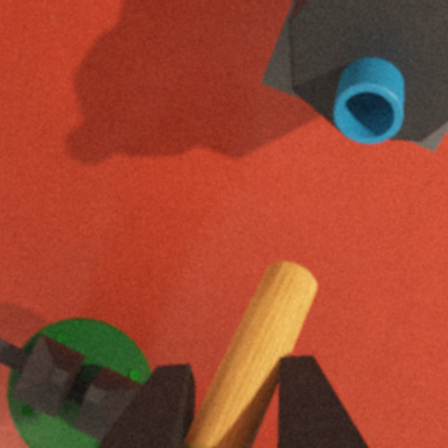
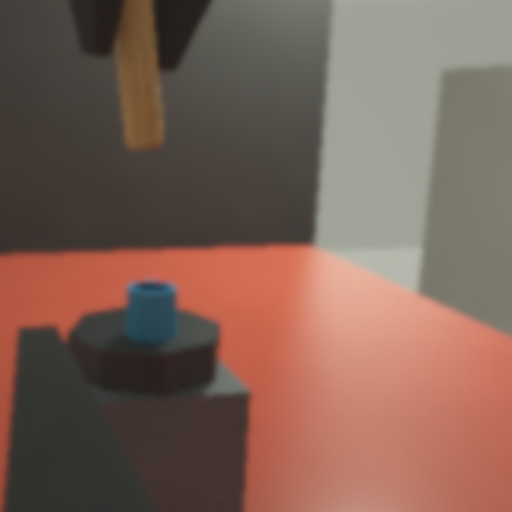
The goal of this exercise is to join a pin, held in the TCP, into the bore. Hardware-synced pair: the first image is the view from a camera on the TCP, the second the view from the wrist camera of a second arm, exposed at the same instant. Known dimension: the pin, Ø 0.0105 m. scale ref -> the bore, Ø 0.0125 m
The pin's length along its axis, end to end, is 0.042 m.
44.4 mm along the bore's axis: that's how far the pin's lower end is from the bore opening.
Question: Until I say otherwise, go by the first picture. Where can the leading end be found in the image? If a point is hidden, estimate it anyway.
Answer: (292, 277)
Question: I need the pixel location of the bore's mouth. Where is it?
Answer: (367, 115)
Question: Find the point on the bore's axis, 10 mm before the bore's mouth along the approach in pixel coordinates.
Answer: (364, 136)
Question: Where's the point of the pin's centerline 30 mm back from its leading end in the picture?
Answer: (235, 404)
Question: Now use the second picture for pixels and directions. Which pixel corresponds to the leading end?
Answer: (145, 145)
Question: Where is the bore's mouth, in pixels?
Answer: (152, 286)
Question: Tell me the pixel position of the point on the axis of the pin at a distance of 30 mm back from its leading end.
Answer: (134, 32)
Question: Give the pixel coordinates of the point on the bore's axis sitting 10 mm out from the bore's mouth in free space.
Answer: (152, 255)
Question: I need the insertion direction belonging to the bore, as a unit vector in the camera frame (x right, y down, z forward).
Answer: [-0.01, 0.97, 0.25]
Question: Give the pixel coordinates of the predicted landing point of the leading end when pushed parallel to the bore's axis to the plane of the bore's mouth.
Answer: (143, 299)
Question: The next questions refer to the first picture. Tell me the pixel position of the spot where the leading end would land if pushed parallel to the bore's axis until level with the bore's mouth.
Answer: (320, 154)
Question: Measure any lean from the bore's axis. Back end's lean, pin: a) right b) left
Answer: b
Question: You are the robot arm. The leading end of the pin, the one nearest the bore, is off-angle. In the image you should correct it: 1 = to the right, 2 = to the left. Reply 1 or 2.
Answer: 2
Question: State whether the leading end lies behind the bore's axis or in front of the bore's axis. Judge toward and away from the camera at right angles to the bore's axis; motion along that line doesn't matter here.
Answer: Behind
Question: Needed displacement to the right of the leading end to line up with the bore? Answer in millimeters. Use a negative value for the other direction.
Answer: 9.4
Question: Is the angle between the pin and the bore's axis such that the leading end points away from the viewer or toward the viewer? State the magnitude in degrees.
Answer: Toward, 5.2°
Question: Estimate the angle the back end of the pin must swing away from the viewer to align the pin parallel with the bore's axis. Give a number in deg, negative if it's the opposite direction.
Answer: -5.2
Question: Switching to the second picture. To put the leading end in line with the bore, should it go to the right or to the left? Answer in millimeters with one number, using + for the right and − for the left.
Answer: 2.6
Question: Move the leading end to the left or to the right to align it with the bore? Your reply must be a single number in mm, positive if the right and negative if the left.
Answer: 2.6
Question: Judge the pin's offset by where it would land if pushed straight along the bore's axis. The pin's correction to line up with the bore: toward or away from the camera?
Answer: Away
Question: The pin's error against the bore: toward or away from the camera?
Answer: Toward
